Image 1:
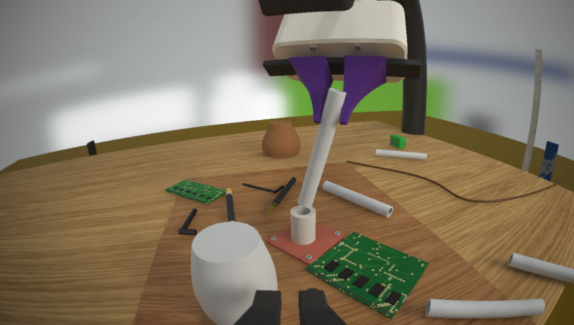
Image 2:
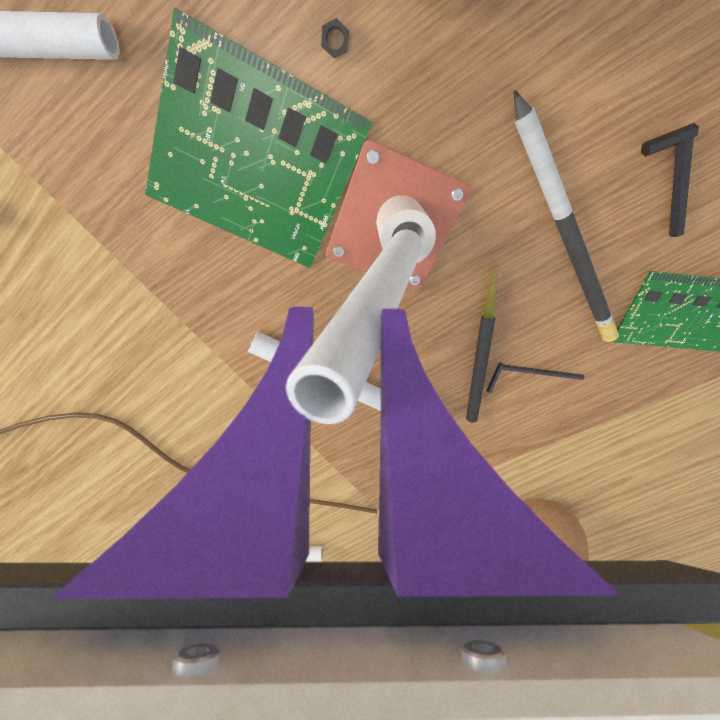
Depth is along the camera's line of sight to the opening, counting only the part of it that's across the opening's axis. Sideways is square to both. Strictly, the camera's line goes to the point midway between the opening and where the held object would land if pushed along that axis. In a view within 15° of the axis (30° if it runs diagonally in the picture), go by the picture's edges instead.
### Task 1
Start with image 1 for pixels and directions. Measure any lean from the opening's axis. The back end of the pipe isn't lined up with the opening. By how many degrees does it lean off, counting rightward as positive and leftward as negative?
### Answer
+14°

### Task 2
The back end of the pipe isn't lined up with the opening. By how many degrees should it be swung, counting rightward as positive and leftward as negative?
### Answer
-14°

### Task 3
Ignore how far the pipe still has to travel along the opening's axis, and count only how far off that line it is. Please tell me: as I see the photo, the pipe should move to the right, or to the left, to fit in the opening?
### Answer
To the left

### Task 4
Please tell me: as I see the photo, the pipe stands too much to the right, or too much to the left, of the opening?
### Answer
Too much to the right

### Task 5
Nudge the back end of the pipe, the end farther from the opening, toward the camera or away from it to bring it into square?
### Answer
Away from it
